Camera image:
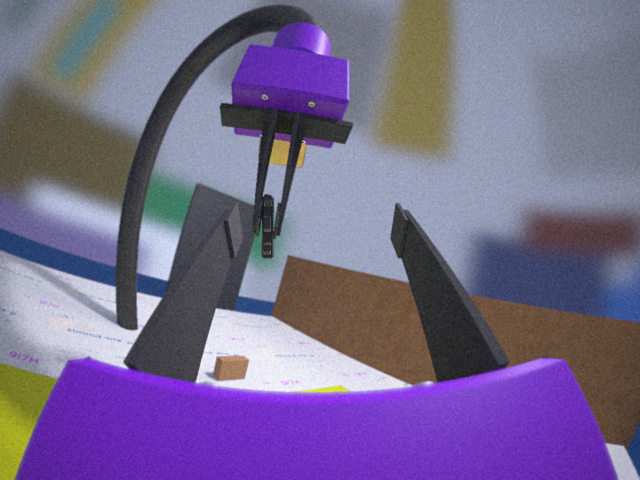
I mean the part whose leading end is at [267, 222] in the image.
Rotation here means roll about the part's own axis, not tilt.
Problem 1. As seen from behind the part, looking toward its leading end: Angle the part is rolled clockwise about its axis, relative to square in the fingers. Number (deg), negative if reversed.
7
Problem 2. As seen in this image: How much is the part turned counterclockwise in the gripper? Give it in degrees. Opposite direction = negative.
7
